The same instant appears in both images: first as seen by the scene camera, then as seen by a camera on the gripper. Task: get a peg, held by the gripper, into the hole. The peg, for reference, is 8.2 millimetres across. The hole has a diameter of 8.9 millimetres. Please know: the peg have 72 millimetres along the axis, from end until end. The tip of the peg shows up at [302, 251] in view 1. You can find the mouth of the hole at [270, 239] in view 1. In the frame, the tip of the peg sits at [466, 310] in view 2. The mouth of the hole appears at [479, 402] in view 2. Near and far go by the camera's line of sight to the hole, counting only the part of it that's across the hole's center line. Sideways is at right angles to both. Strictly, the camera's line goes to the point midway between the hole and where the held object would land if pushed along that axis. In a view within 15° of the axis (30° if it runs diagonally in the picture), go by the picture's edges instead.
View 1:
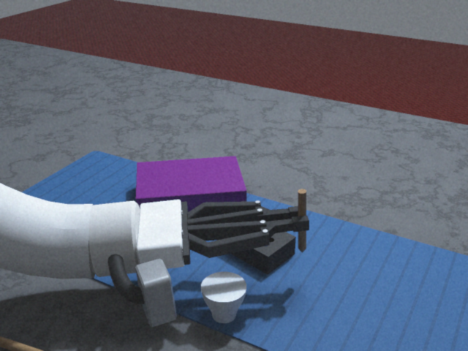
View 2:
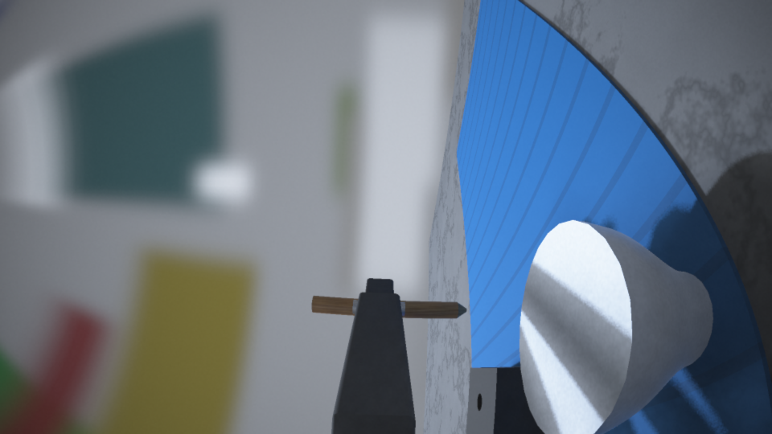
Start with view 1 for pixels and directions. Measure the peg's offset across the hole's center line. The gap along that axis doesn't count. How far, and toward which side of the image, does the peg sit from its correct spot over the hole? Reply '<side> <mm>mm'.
right 33.7mm
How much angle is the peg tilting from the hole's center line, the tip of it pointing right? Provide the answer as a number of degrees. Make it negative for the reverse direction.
+4
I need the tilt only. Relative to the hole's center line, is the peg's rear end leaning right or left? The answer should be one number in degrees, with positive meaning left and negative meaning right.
+4
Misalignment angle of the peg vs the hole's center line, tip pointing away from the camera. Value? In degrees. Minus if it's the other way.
+1
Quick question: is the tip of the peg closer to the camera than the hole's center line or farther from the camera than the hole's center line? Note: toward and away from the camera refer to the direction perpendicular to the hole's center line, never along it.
closer
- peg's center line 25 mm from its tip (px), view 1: [302, 231]
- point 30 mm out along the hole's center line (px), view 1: [271, 216]
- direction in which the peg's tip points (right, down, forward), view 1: [0.06, 0.87, 0.50]
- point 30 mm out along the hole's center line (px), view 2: [416, 401]
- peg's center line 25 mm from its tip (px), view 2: [414, 309]
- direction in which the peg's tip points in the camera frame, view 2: [1.00, 0.05, 0.01]
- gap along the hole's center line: 9.2 mm
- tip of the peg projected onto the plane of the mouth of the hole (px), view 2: [484, 310]
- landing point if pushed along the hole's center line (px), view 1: [301, 259]
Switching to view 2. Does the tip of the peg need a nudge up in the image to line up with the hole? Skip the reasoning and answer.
no
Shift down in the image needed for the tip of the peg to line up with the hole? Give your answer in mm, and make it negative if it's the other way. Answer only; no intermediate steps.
+44.9
